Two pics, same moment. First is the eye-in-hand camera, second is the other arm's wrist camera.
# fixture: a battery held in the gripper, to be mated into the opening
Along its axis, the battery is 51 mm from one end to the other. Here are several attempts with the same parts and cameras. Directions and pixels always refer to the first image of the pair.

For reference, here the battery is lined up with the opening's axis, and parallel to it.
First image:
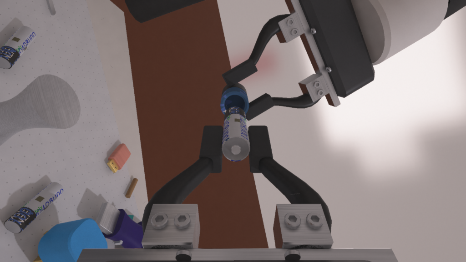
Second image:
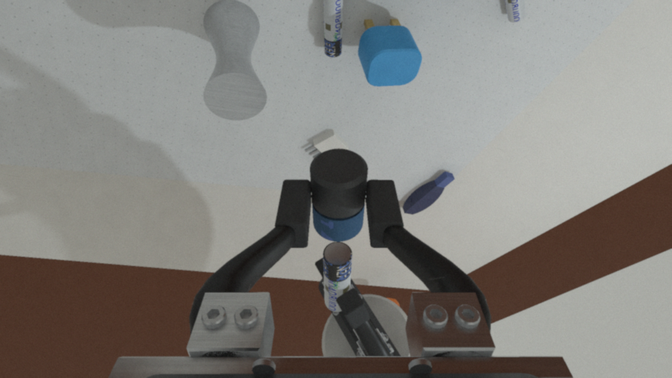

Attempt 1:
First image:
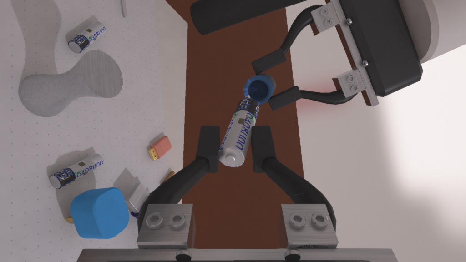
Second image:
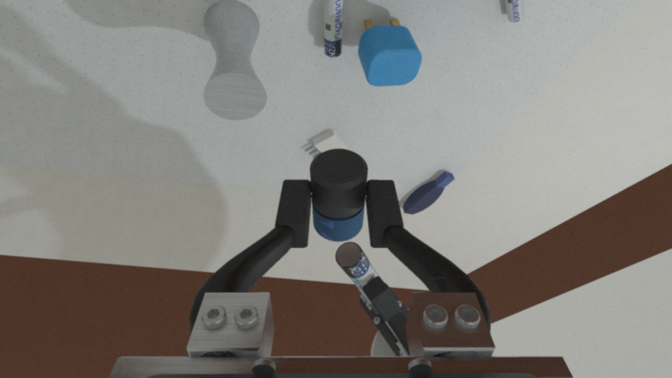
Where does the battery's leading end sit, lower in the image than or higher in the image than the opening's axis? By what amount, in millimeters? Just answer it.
Lower, 6.4 mm
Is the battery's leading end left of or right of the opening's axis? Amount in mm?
Left, 0.6 mm
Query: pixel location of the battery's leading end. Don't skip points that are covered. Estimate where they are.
x=248, y=106
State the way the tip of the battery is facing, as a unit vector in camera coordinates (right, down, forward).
[0.23, -0.59, 0.78]

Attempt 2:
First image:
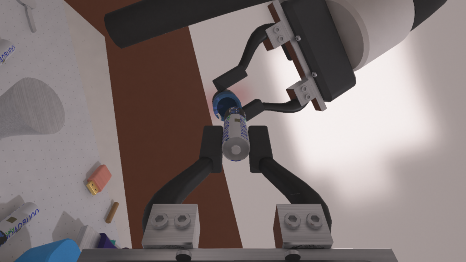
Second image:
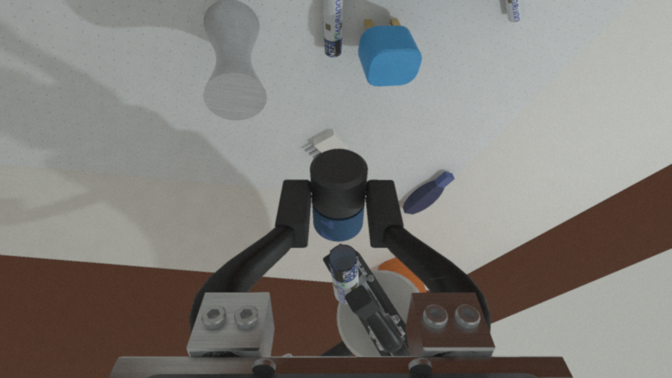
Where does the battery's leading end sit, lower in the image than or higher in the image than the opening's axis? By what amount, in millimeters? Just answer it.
Lower, 1.3 mm
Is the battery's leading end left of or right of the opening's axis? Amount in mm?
Right, 3.1 mm
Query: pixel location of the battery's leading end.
x=235, y=116
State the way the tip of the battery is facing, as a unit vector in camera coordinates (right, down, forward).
[-0.01, -0.37, 0.93]
